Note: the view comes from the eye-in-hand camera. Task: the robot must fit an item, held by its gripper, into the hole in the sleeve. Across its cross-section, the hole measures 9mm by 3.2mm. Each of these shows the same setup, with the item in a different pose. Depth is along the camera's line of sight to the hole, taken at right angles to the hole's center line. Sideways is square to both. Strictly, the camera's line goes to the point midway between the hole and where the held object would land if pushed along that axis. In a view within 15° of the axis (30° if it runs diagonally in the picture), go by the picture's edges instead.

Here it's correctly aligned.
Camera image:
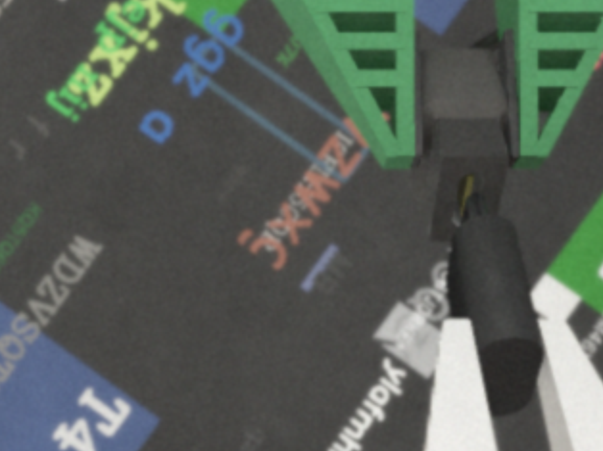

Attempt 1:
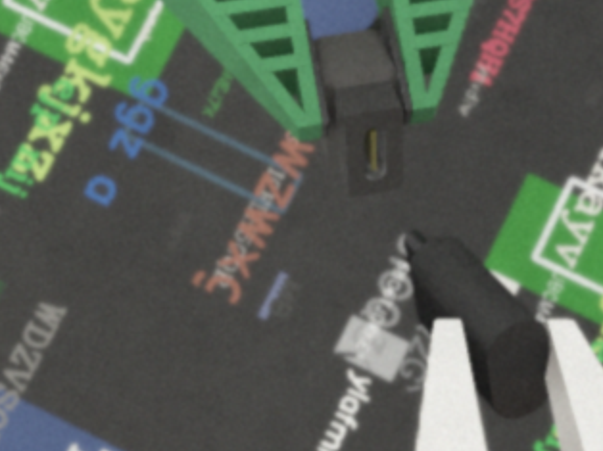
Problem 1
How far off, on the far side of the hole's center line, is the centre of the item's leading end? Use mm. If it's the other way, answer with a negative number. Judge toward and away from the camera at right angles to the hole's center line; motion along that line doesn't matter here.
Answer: 0.0
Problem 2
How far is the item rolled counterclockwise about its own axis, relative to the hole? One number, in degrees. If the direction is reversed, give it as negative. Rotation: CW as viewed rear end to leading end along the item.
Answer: 7.0
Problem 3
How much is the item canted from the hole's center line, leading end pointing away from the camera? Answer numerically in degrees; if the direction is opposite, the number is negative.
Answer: 3.3
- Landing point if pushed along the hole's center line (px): (375, 153)

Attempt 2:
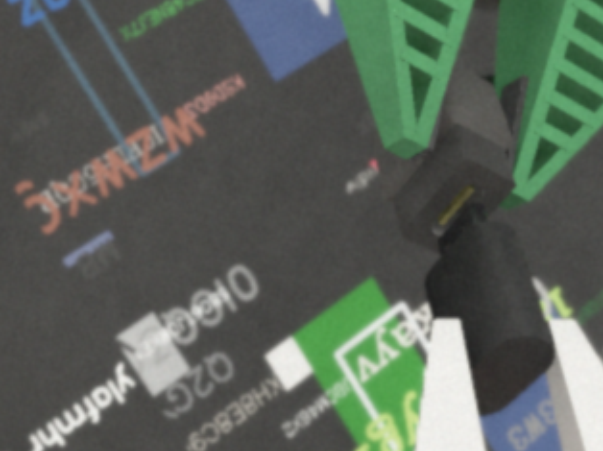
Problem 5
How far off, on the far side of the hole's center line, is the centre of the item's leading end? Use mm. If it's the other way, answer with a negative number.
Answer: 0.1
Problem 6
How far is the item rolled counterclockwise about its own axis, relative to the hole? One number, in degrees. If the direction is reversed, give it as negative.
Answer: 0.0
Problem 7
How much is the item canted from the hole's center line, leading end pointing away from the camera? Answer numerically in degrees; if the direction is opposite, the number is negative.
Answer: 0.0
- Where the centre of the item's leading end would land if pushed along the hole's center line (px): (457, 211)

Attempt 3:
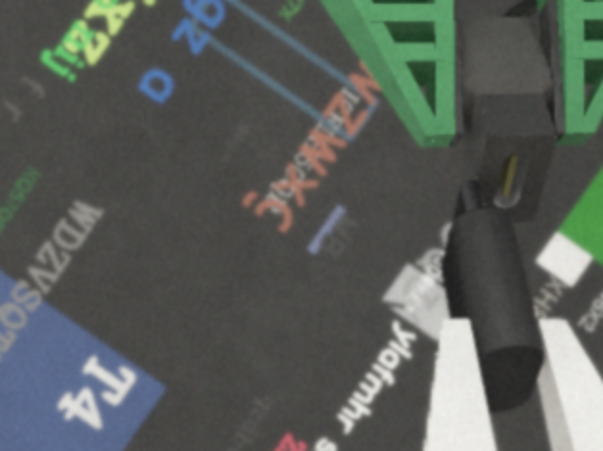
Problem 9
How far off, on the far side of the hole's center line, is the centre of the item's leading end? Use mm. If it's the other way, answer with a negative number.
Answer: 1.2
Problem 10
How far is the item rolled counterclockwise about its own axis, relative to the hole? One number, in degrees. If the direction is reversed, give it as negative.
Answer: 0.0
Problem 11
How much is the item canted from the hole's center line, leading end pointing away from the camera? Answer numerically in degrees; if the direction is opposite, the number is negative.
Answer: -3.6
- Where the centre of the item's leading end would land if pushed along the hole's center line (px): (465, 199)

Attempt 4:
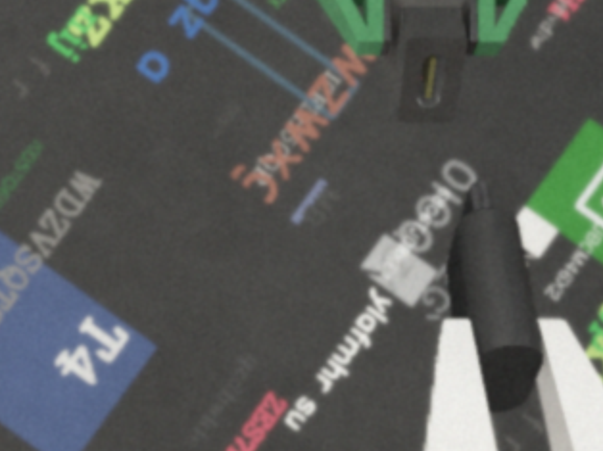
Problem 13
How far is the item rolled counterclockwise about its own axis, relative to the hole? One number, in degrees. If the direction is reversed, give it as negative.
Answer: -1.4
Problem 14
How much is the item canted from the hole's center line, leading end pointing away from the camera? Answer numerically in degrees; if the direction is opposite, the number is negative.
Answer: -5.1
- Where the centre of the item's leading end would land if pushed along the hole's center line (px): (449, 79)
